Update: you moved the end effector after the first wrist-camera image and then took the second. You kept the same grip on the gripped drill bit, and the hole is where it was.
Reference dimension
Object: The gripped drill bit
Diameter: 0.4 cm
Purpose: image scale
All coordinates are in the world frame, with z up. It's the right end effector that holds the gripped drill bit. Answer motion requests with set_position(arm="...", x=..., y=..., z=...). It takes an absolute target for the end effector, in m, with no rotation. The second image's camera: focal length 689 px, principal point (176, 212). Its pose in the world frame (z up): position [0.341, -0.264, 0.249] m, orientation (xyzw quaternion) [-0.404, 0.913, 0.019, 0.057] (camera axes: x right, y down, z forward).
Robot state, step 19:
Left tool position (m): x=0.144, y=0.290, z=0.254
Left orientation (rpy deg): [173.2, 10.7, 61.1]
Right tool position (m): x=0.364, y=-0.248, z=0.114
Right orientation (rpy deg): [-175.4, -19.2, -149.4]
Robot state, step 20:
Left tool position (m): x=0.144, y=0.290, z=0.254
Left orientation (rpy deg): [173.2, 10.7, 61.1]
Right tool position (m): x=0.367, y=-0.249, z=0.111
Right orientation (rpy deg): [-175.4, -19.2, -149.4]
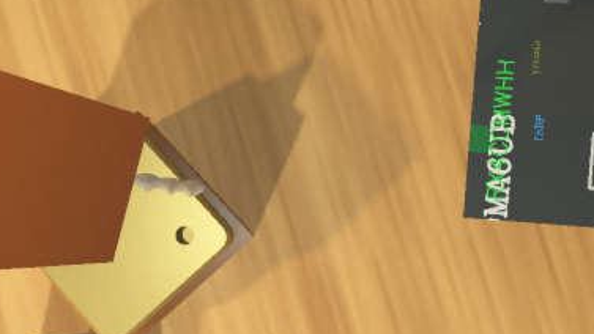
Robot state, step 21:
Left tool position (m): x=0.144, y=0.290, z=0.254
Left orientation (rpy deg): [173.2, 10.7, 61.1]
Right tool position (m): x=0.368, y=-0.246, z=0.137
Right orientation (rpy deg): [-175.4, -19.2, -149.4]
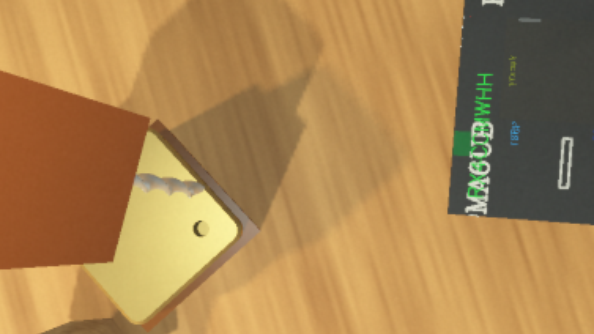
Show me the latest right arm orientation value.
[-175.4, -19.2, -149.4]

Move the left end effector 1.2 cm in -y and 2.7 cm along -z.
set_position(arm="left", x=0.144, y=0.278, z=0.227)
